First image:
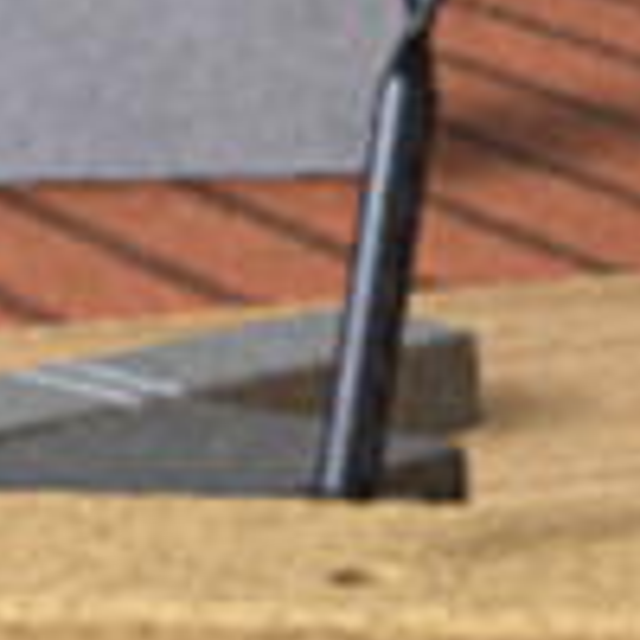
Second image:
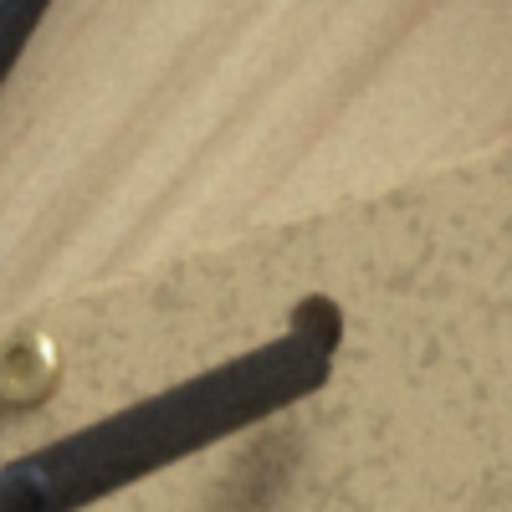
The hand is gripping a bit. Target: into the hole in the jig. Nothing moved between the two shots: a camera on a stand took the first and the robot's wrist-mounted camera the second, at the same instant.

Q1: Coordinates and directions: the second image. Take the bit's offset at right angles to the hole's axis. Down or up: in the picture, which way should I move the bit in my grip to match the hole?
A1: up

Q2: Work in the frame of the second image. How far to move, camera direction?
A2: 3 mm away from the camera.

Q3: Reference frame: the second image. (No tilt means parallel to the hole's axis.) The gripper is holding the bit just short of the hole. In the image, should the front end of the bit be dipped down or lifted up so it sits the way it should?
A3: down

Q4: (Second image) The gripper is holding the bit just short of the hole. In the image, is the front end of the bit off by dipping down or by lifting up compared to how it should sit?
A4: up
